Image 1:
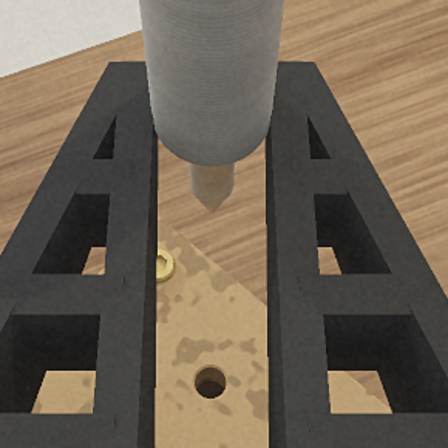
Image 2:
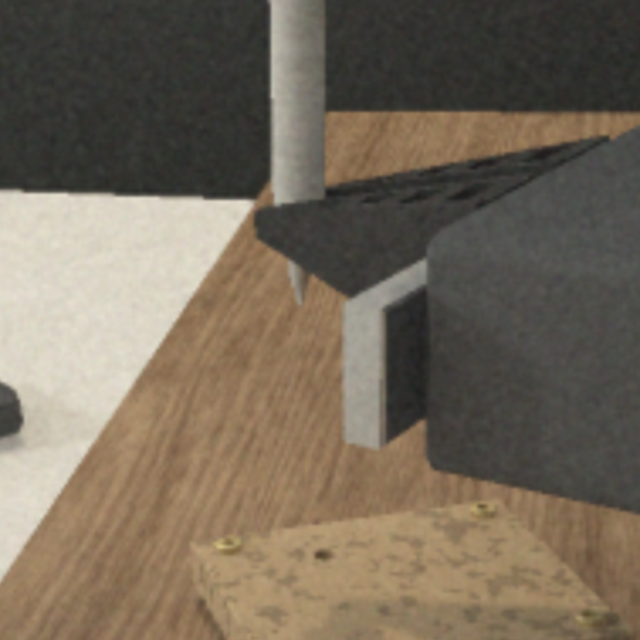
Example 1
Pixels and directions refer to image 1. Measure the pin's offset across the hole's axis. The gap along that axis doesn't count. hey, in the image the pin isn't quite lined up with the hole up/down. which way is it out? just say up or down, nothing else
up
